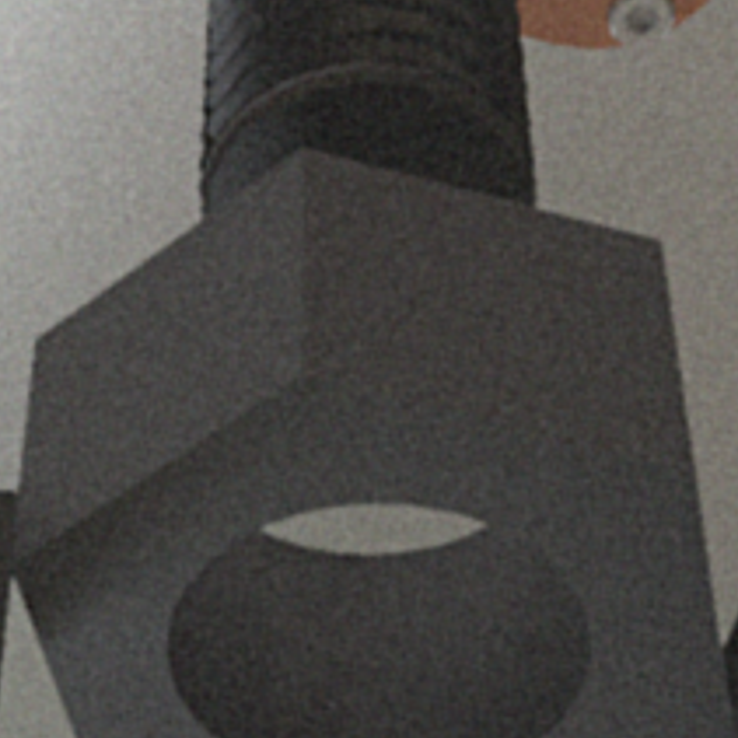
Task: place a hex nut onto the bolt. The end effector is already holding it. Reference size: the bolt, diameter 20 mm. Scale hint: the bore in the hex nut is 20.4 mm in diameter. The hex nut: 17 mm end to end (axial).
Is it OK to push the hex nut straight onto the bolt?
Yes. It's lined up and straight, so push it straight on.
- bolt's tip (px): (366, 211)
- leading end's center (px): (370, 419)
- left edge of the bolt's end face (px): (209, 217)
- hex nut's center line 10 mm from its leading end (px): (373, 552)
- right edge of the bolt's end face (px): (526, 205)
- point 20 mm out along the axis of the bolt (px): (371, 445)

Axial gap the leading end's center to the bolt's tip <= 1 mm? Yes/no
no
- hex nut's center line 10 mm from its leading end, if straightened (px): (373, 551)
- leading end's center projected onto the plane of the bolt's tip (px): (365, 212)
